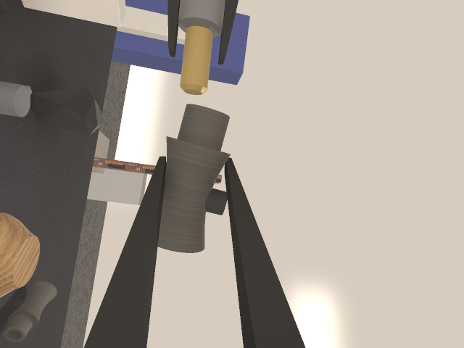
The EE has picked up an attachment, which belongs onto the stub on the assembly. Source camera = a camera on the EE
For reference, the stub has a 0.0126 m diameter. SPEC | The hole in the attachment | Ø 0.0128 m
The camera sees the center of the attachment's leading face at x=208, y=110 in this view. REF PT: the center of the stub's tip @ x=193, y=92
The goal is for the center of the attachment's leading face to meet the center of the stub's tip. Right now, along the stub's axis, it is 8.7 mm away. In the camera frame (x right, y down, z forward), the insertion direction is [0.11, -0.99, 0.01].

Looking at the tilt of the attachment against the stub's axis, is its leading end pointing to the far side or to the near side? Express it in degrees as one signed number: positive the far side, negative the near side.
-5
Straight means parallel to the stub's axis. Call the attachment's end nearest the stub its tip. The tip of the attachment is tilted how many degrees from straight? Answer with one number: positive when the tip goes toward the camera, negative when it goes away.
+5°
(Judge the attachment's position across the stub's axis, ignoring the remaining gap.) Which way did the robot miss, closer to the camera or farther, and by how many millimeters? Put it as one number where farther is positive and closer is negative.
-5.9 mm
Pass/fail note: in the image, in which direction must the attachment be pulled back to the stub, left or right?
Left
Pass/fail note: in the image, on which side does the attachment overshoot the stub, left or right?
Right
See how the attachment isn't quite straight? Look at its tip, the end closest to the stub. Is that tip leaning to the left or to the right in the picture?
Right
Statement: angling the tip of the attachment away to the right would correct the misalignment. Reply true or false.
false
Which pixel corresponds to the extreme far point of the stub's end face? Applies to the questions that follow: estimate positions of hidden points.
x=193, y=94
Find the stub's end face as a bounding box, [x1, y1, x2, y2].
[183, 89, 202, 95]
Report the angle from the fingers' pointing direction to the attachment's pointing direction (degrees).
58 degrees
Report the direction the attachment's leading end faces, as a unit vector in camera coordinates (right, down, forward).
[0.27, -0.96, -0.05]
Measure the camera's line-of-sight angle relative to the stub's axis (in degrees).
75 degrees
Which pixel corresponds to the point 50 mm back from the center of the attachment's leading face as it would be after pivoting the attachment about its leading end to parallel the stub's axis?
x=196, y=223
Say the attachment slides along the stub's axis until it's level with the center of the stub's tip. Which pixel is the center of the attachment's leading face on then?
x=210, y=91
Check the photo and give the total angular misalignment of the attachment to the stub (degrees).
10 degrees
